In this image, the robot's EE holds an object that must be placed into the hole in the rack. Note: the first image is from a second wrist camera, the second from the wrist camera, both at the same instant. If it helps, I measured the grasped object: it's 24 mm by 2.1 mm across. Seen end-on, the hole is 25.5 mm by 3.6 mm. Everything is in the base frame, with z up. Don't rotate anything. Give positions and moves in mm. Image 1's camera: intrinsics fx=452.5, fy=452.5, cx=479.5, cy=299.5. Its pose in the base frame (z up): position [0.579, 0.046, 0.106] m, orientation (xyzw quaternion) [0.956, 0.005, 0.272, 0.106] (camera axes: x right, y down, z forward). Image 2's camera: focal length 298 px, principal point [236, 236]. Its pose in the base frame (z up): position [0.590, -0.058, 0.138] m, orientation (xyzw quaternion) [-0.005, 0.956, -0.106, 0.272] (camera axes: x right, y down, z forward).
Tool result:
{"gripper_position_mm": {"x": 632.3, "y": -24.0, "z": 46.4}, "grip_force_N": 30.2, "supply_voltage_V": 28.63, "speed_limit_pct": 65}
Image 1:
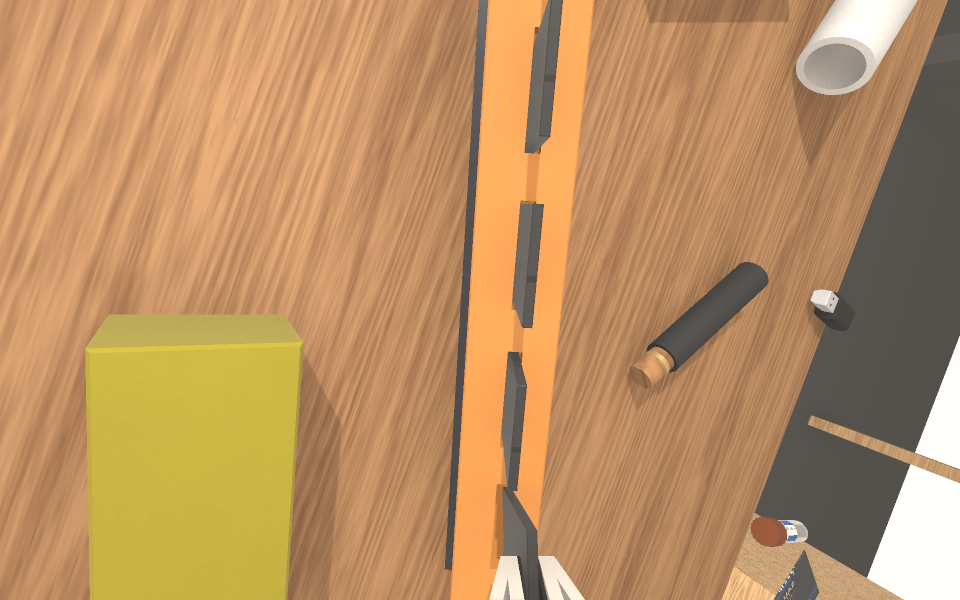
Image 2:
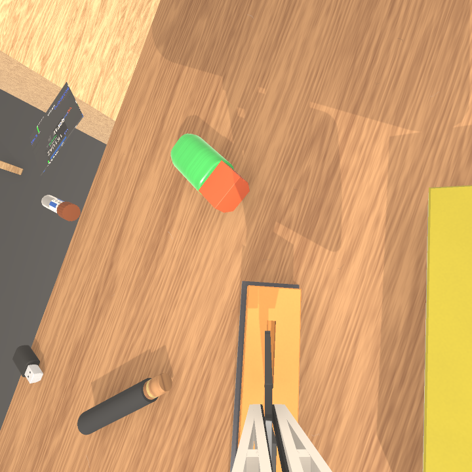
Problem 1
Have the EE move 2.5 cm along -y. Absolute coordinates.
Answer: {"x": 632.3, "y": -49.0, "z": 46.4}
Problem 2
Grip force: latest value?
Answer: 30.2 N
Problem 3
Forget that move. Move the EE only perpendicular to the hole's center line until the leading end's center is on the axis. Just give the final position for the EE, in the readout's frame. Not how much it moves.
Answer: {"x": 631.0, "y": -25.6, "z": 45.6}
